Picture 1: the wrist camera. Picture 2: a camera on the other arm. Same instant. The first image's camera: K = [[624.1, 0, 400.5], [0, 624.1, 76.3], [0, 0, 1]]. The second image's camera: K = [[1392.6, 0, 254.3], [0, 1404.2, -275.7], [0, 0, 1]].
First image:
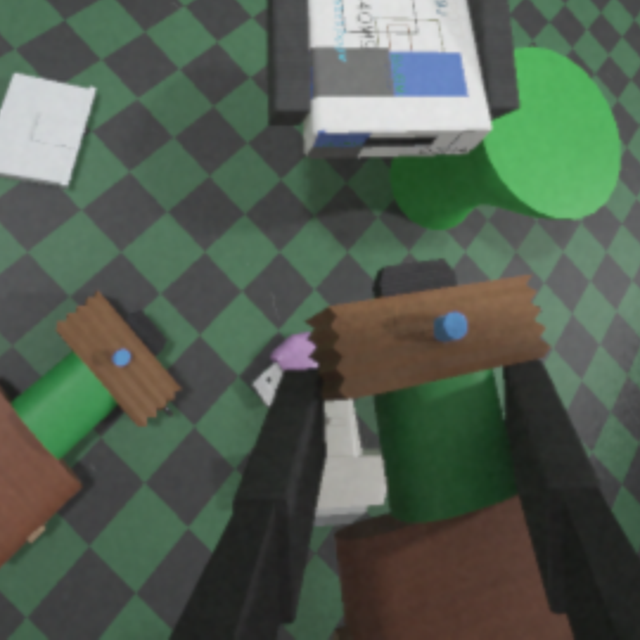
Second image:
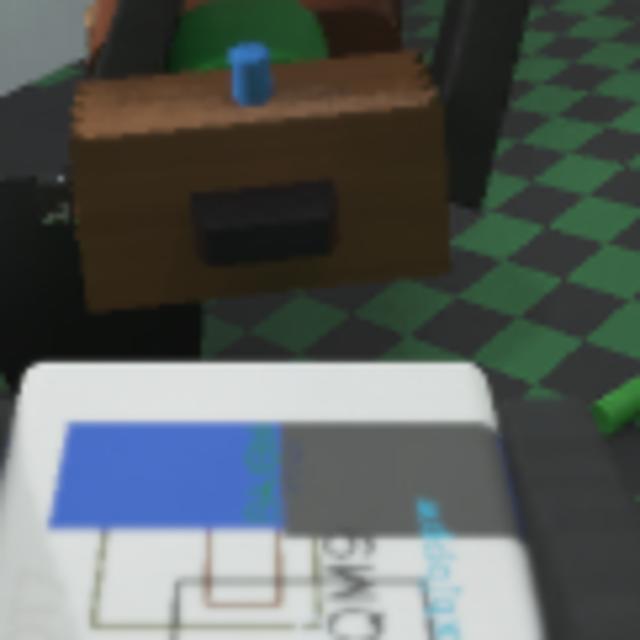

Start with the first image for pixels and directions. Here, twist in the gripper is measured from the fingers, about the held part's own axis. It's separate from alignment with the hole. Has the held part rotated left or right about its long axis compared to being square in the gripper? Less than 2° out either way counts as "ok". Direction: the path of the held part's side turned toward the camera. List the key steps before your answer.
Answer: Across its tip, its midline runs from (380, 268) to (439, 260)
Square in the fingers, that would run from (379, 270) to (442, 258)
So it's rolled about 20° right
Final answer: Right
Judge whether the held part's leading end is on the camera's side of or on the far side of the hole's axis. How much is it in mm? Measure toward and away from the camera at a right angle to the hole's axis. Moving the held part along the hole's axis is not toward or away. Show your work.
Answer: The first image: tip at (410, 264), hole at (399, 142)
The second image: tip at (268, 242), hole at (255, 431)
Let g be the gap along the axis, d the offset away from the first image's camera, and s the offset to the right in the first image
s ≈ -1.0 mm
In the first image it looks 27.6 mm out along the axis: 0.94 g + 0.33 d = 27.6
In the second image it looks 19.9 mm out along the axis: 0.63 g - 0.74 d + 0.23 s = 19.9
Solving: g = 30.0 mm, d = -1.7 mm
Final answer: Camera's side, 1.7 mm
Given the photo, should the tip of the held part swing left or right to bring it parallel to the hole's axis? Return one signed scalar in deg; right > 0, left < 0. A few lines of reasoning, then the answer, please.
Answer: Tip at (410, 264)
50 mm back along its center line: (459, 528)
If it were straight, that would be at (444, 531)
The difference has a component of 15.8 px right
At about 5.2 px/mm, that's 15.8 / 5.2 = 3.0 mm
Its rear end leans asin(3.0 / 50) = 3° that way, so its tip points left
Final answer: 3
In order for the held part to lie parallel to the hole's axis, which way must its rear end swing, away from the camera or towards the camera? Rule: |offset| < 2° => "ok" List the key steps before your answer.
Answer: If it were straight, the held part would be seen about 81° from end-on
It's seen about 82° from end-on
Its rear end leans 82 - 81 = 1° away from the camera, so its tip points towards the camera
Final answer: ok
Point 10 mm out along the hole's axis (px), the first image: (404, 180)
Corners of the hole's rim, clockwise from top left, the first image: (366, 138), (438, 136), (430, 145), (360, 147)
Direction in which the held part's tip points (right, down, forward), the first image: [-0.18, -0.89, 0.41]
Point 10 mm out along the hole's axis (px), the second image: (255, 364)
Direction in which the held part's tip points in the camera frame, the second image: [0.06, 0.21, -0.97]
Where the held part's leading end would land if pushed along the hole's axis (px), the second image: (270, 417)
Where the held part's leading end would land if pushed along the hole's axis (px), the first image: (395, 140)
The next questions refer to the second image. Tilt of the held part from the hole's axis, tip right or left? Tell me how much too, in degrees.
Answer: Right, 4°
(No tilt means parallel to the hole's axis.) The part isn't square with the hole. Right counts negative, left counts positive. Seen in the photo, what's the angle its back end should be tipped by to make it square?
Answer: -4°
